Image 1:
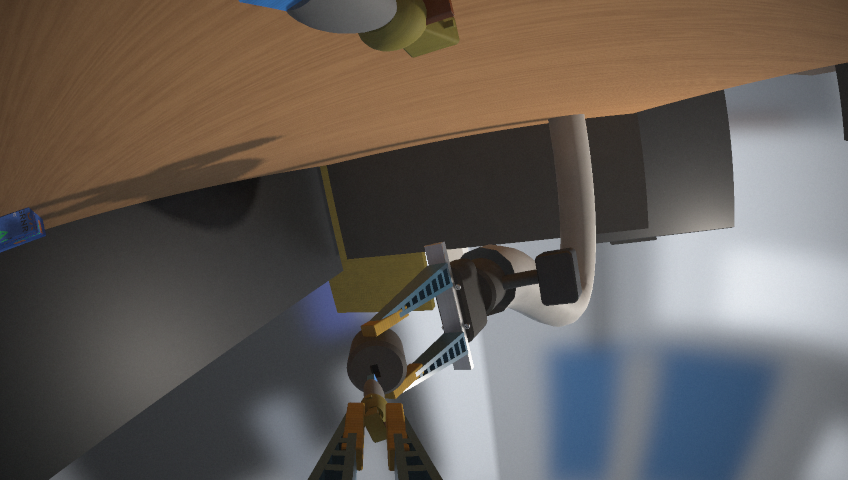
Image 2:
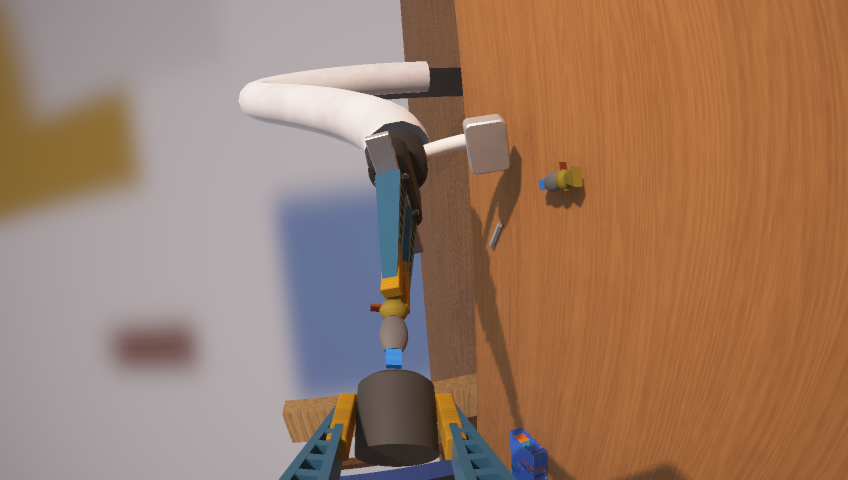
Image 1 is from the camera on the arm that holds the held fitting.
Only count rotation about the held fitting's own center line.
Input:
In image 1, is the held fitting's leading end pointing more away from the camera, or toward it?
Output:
away
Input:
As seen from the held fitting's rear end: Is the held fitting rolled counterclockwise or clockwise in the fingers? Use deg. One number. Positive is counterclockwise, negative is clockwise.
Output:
22
